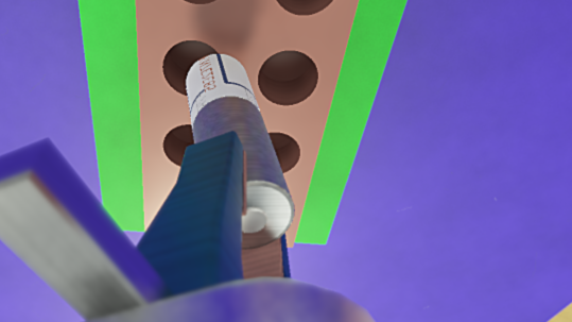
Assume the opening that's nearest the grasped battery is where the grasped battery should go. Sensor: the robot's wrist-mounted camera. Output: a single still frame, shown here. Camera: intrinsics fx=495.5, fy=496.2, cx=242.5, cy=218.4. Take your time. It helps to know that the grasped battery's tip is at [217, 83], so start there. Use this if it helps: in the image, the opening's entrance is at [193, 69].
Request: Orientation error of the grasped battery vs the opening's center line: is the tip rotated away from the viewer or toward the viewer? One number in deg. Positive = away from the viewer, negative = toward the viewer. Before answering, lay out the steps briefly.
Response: Tip at [217, 83]
50 mm back along its center line: [238, 168]
If it were straight, that would be at [211, 178]
The difference has a component of 11.2 px toward the viewer
At about 2.95 px/mm, that's 11.2 / 2.95 = 3.8 mm
Its rear end leans asin(3.8 / 50) = 4° that way, so its tip points away from the viewer
Answer: 4
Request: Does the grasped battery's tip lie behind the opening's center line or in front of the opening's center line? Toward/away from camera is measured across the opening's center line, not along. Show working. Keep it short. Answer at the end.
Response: Tip at [217, 83], opening at [193, 69]
Gap along the axis ≈ 10.7 mm
Pushed straight in, it lands at [217, 68]
Its miss has a component of 4.7 px toward the viewer
Scale that way ≈ 2.6 px/mm
Offset = 4.7 / 2.6 = 1.8 mm
Answer: In front
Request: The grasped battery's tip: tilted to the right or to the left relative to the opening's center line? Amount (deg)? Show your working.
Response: Tip at [217, 83]
50 mm back along its center line: [238, 168]
If it were straight, that would be at [211, 178]
The difference has a component of 25.8 px to the right
At about 3.77 px/mm, that's 25.8 / 3.77 = 6.8 mm
Its rear end leans asin(6.8 / 50) = 8° that way, so its tip points to the left
Answer: Left, 8°
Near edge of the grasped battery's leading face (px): [220, 53]
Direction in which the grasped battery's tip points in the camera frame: [-0.15, -0.65, 0.74]
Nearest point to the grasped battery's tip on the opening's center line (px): [191, 85]
